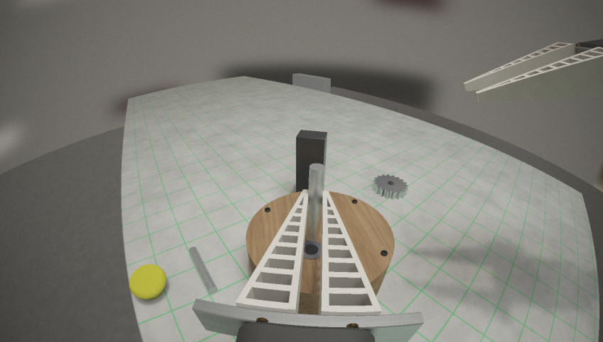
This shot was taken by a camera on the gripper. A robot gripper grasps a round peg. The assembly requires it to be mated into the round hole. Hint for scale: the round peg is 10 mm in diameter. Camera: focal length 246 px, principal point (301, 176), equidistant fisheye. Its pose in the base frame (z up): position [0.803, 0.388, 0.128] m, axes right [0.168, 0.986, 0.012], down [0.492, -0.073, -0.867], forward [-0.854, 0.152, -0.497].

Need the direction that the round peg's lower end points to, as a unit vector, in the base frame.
[0.00, -0.01, -1.00]

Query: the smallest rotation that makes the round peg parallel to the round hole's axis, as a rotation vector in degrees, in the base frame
[1, 0, 0]

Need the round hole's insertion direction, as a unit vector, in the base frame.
[0.00, 0.00, -1.00]

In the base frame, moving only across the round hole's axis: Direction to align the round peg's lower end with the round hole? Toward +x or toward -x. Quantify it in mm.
2.7 mm +x

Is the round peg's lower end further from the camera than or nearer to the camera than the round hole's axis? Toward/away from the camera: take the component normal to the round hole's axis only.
further
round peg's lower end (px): (312, 237)
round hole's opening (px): (311, 249)
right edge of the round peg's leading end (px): (318, 237)
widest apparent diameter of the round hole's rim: 15 px
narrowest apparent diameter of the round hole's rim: 11 px
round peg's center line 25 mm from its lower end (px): (314, 212)
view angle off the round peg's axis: 46.3 degrees
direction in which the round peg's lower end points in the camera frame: [-0.02, 0.87, 0.50]
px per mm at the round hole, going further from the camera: 0.9
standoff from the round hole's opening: 11.3 mm
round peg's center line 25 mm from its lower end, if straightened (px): (313, 212)
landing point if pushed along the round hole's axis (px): (312, 246)
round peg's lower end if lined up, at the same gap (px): (311, 239)
